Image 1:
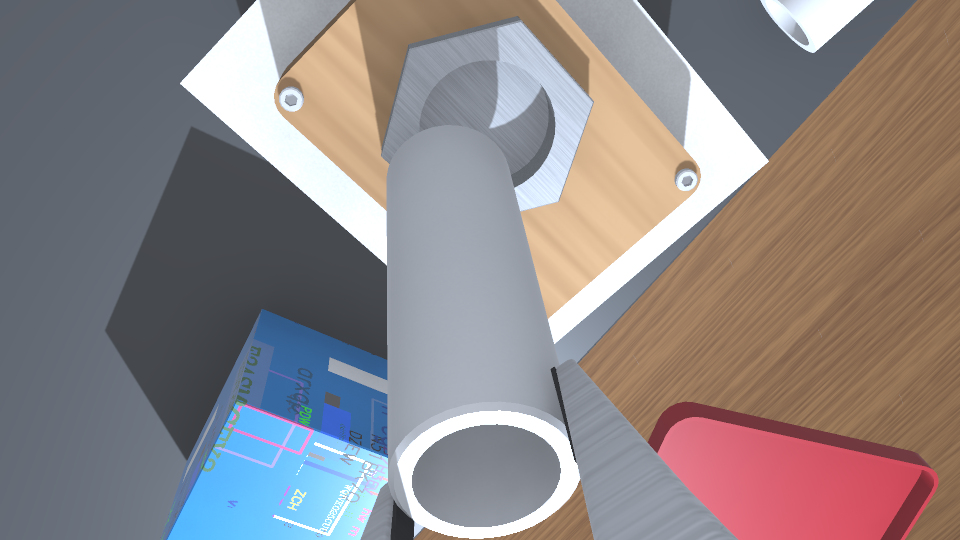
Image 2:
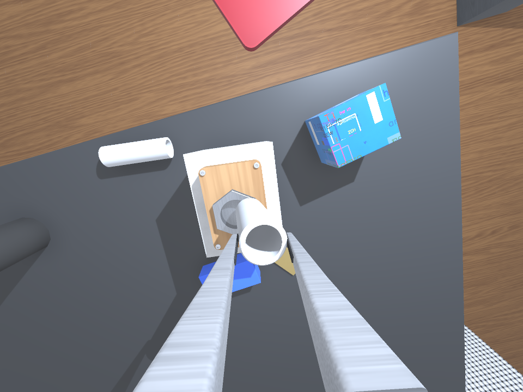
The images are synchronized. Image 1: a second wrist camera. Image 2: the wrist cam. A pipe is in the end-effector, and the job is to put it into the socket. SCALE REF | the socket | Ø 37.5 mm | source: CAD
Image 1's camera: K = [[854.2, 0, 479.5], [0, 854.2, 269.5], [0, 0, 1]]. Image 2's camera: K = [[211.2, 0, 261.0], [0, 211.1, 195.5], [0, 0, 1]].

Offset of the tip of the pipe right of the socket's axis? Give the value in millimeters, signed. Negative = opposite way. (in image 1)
-14.3
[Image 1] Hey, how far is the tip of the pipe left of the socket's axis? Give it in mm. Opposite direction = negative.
14.3
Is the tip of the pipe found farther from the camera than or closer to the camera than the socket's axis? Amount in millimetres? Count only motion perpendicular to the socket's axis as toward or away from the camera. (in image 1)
Farther, 9.9 mm
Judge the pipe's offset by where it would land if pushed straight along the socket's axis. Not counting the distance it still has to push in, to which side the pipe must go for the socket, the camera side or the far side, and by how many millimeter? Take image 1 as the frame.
To the camera side, 9.9 mm.
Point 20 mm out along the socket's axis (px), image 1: [496, 150]
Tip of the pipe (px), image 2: [249, 212]
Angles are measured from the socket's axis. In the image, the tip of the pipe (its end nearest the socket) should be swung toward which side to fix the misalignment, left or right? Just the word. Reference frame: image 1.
left
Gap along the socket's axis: 4.1 mm
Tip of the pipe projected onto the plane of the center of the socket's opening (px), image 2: [249, 211]
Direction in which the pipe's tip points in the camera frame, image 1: [-0.09, -0.57, 0.82]
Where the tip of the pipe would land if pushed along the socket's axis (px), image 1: [447, 177]
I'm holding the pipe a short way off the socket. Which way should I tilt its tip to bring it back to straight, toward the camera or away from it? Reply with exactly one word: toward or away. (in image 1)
away
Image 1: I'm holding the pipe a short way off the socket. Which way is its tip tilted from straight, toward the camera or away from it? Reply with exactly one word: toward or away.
toward
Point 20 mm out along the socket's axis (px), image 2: [234, 220]
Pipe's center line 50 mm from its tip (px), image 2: [254, 222]
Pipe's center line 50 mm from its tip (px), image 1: [462, 288]
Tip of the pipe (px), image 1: [448, 182]
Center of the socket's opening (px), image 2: [236, 214]
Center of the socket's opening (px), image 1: [487, 129]
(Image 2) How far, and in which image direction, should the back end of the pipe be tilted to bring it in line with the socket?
5° to the left
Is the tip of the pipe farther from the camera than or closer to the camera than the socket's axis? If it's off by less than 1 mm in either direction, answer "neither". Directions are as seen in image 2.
Closer
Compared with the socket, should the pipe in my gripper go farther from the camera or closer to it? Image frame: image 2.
It should go farther from the camera.
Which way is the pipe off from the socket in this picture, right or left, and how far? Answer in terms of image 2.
Right, 16.1 mm
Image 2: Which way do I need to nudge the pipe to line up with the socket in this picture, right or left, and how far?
Left, 16.1 mm
